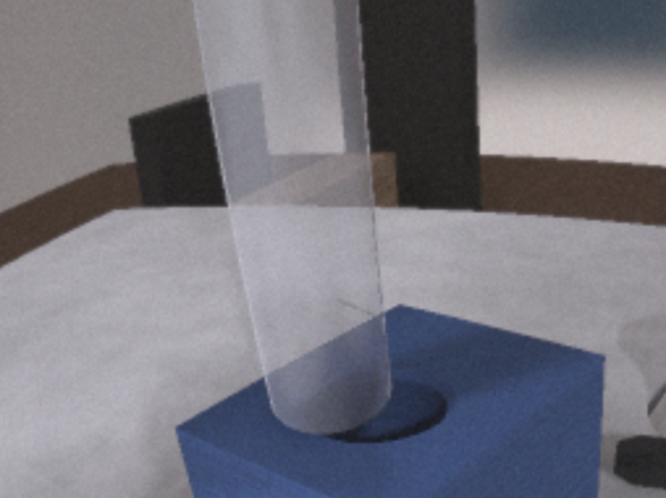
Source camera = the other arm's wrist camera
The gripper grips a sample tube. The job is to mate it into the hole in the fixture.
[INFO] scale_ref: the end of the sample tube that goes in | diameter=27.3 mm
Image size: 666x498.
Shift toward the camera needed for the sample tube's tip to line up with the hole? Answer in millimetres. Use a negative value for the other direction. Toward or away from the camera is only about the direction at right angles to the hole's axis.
-1
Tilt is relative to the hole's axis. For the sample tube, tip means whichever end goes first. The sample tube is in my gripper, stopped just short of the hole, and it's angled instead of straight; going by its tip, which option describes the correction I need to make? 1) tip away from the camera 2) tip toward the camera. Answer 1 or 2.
2
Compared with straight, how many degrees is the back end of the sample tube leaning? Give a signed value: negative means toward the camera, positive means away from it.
-12°
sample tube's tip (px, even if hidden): (331,395)
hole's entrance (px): (379,403)
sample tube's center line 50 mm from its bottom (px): (299,193)
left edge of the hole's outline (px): (312,412)
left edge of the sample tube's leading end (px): (277,403)
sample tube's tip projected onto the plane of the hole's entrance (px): (333,411)
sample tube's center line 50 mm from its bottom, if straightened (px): (303,175)
